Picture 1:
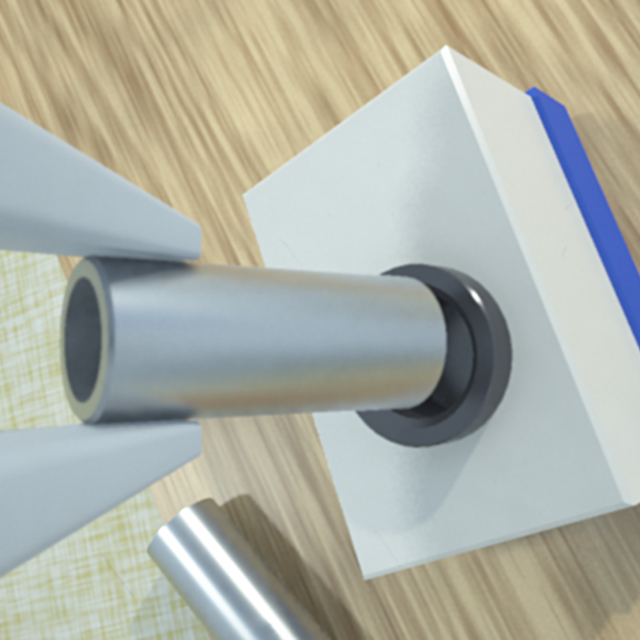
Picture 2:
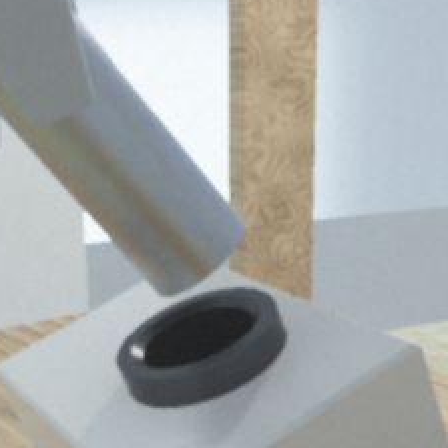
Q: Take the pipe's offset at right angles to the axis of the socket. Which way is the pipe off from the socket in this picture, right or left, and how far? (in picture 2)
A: Right, 7.5 mm
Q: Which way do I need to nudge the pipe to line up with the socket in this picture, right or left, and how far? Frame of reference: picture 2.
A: Left, 7.5 mm
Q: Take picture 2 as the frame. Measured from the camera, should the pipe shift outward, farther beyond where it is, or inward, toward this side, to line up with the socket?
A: Inward
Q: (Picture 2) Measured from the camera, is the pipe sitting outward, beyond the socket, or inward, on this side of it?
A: Outward
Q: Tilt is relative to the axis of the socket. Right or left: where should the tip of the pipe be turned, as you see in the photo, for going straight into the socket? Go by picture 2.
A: left
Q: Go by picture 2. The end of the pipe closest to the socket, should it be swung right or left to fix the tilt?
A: It should be swung left.
